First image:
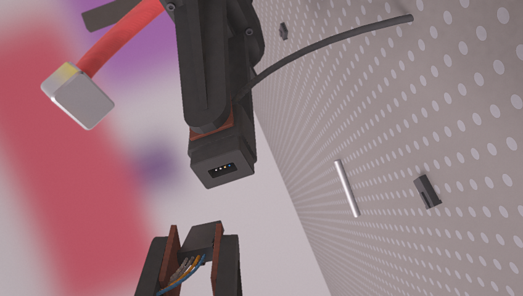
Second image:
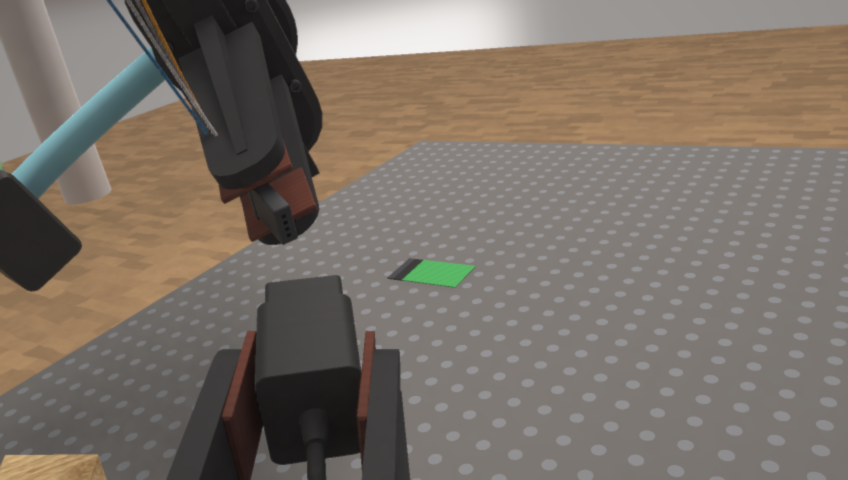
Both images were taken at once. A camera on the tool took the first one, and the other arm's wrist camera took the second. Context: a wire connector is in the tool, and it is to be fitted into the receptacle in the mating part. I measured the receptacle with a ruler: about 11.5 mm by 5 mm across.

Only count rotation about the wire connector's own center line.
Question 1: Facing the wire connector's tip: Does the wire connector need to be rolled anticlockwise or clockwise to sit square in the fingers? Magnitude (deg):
14 degrees anticlockwise
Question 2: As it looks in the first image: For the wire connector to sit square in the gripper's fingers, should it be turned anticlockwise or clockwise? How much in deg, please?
14 degrees clockwise
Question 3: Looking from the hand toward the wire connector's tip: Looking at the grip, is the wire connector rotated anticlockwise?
Yes
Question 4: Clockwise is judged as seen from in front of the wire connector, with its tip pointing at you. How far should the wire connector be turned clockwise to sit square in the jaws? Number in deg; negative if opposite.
-14
